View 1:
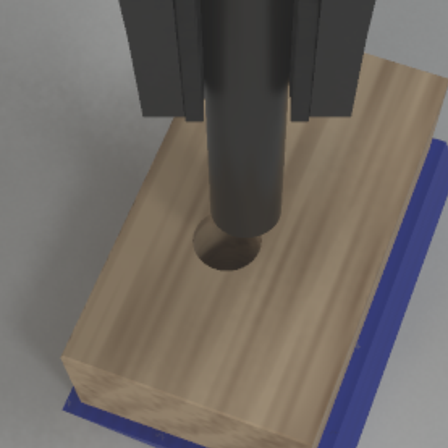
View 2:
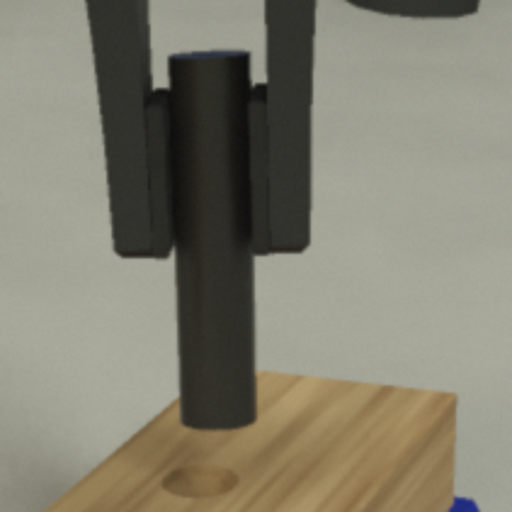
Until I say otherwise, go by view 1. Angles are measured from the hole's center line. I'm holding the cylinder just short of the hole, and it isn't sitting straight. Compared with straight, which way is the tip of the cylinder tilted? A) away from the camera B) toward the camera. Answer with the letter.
B
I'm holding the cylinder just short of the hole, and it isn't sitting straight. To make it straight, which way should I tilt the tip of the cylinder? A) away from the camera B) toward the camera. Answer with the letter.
A
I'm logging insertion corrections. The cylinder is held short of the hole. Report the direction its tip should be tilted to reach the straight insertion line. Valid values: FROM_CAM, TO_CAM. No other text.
FROM_CAM
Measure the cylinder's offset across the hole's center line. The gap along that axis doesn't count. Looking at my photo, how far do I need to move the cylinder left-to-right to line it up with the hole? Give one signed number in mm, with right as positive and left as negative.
-3.0 mm
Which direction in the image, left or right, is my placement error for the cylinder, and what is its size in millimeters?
Right, 3.0 mm
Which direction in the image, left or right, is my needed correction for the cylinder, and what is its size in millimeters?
Left, 3.0 mm
